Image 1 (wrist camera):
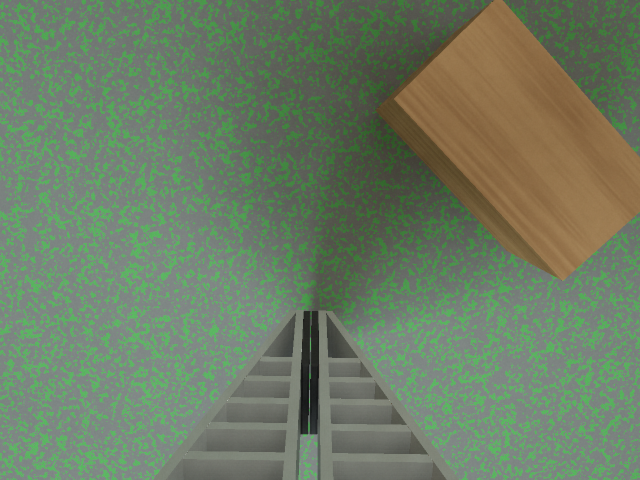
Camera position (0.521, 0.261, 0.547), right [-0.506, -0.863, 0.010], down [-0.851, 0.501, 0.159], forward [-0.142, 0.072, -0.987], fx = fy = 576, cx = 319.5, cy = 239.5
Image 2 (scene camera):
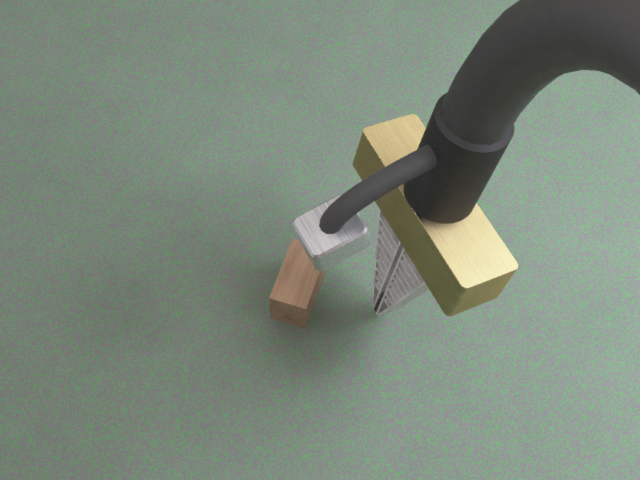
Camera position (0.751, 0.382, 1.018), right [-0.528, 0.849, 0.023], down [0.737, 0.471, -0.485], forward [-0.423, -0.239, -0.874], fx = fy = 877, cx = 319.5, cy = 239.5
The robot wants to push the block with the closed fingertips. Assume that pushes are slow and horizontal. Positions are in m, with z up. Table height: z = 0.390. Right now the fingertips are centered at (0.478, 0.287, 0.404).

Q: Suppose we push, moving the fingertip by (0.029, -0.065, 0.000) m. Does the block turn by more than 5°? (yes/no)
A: yes

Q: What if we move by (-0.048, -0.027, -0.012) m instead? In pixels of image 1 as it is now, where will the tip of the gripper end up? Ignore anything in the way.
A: (476, 419)

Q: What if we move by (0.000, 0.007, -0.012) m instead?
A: (288, 340)

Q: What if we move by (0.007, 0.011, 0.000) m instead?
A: (258, 339)

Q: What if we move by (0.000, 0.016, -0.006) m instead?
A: (259, 363)
